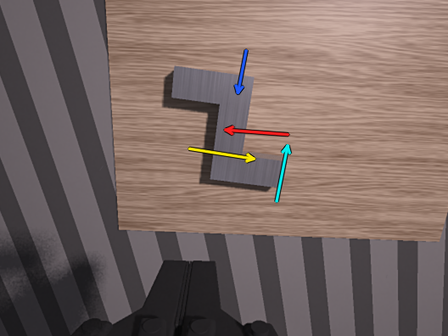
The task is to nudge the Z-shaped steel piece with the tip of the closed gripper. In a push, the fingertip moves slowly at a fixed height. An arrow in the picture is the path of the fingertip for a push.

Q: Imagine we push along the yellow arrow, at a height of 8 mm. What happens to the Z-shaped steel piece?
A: It slides, and turns counterclockwise by about 35° (seen from above).
